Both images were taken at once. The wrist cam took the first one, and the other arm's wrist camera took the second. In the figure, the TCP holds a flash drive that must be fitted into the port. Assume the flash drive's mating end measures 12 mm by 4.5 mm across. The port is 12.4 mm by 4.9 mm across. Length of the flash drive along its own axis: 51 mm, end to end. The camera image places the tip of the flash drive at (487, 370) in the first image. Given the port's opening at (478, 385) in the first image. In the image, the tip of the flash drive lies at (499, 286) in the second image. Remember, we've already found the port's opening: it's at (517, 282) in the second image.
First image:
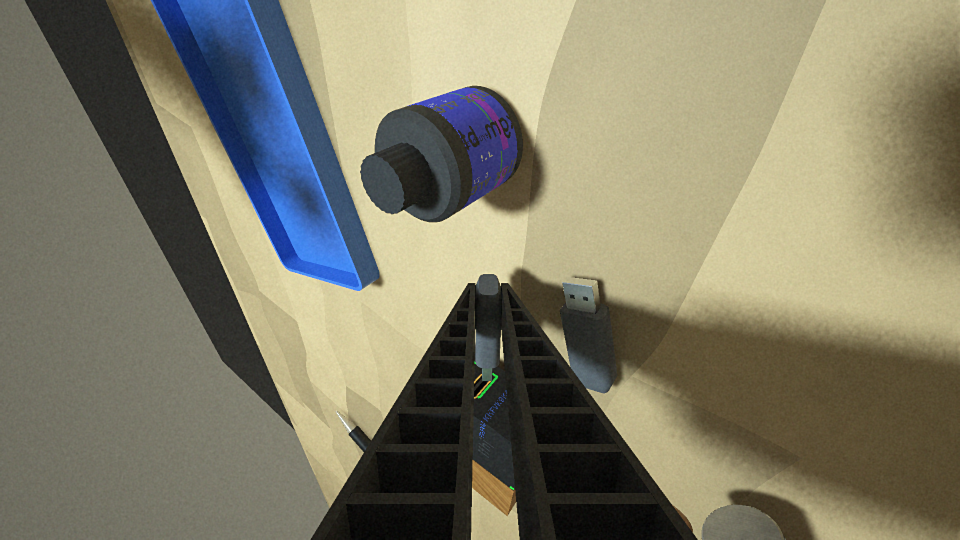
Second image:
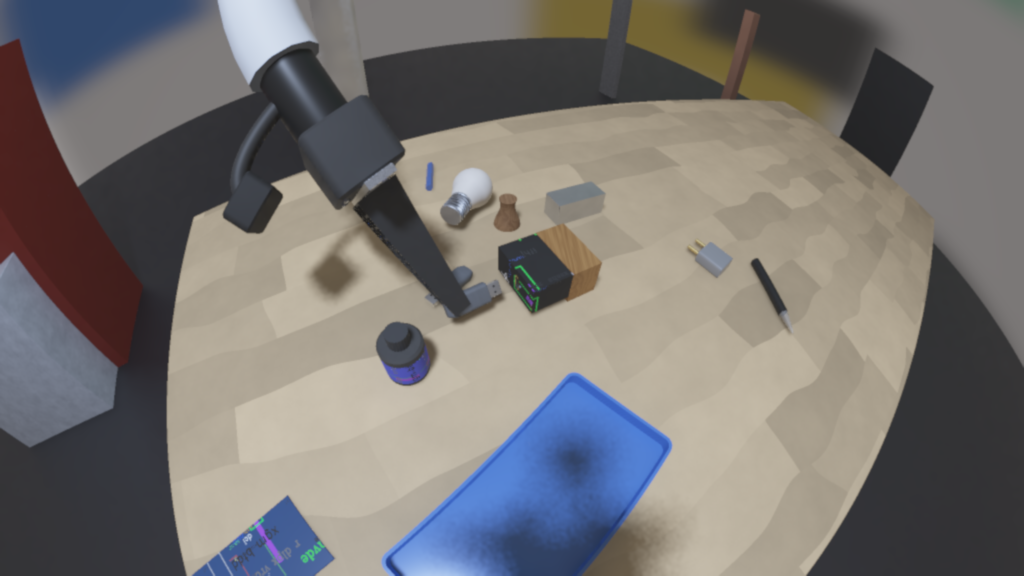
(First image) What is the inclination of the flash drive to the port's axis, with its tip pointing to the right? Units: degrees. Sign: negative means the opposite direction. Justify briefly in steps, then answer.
Tip at (487, 370)
50 mm back along its center line: (488, 285)
If it were straight, that would be at (495, 288)
The difference has a component of 7.7 px to the left
At about 2.64 px/mm, that's 7.7 / 2.64 = 2.9 mm
Its tail end leans asin(2.9 / 50) = 3° that way, so its tip points to the right
Final answer: 3
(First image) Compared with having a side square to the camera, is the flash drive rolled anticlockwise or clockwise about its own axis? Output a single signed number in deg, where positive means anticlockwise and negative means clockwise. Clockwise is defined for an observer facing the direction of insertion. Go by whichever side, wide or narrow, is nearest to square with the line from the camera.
2
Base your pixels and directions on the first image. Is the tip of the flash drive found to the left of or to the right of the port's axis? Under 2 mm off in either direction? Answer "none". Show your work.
Tip at (487, 370), port at (478, 385)
Gap along the axis ≈ 15.4 mm
Pushed straight in, it lands at (484, 390)
Its miss has a component of 6.8 px to the right
Scale that way ≈ 2.08 px/mm
Offset = 6.8 / 2.08 = 3.3 mm
Final answer: right
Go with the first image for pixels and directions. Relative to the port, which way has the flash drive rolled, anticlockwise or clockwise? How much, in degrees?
36° anticlockwise
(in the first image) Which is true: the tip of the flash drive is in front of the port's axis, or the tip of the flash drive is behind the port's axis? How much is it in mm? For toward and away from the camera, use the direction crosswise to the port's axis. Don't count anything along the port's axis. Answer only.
1.9 mm in front
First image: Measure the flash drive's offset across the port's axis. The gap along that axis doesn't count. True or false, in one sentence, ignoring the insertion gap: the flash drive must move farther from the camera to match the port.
True, it must move farther from the camera.
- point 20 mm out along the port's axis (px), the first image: (480, 359)
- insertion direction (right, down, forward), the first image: [-0.06, 0.77, 0.64]
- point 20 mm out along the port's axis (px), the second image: (496, 290)
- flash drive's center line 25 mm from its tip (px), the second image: (473, 297)
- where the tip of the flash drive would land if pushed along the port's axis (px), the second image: (514, 279)
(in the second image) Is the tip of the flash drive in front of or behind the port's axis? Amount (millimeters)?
2.3 mm behind
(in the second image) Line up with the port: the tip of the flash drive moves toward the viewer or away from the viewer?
toward
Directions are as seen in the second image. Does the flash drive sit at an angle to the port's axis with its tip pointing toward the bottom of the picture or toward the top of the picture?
up
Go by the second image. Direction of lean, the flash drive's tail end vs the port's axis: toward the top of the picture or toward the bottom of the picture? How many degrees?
3° down
